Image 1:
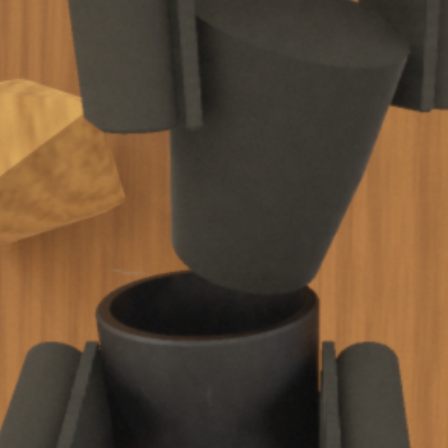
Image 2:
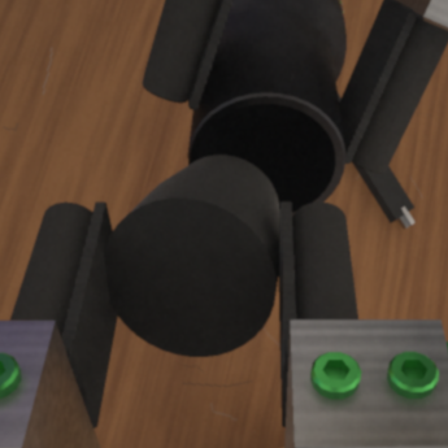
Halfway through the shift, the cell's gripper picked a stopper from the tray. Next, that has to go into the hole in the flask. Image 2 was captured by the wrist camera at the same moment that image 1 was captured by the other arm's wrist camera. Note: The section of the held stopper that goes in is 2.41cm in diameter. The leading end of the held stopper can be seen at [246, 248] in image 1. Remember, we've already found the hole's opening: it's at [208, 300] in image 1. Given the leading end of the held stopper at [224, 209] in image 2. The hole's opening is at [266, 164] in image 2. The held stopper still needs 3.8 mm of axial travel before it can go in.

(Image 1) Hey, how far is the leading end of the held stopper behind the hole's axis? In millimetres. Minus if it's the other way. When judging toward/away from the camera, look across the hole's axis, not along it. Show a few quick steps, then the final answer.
Image 1: leading end at [246, 248], hole at [208, 300]
Image 2: leading end at [224, 209], hole at [266, 164]
Let g be the gap along the axis, d the offset away from image 1's camera, and s the offset to the right in image 1
s ≈ 5.3 mm
In image 1 it looks 6.5 mm out along the axis: 0.95 g + 0.33 d - 0.01 s = 6.5
In image 2 it looks 7.9 mm out along the axis: 0.6 g + 0.76 d - 0.24 s = 7.9
Solving: g = 3.7 mm, d = 9.1 mm
Final answer: 9.1
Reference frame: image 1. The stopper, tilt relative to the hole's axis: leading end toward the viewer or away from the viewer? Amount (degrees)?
17° away
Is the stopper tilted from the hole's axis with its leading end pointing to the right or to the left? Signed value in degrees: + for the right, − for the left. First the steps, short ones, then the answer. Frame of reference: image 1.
Leading end at [246, 248]
20 mm back along its center line: [278, 102]
If it were straight, that would be at [238, 86]
The difference has a component of 36.5 px to the right
At about 8.38 px/mm, that's 36.5 / 8.38 = 4.4 mm
Its tail end leans asin(4.4 / 20) = 13° that way, so its leading end points to the left
Final answer: -13
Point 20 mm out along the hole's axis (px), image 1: [195, 131]
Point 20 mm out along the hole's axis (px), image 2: [267, 242]
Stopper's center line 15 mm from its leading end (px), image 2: [208, 242]
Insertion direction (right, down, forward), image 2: [-0.01, -0.75, 0.66]
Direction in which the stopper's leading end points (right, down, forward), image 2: [0.12, -0.48, 0.87]
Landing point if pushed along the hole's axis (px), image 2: [225, 196]
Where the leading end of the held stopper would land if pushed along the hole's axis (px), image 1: [247, 276]
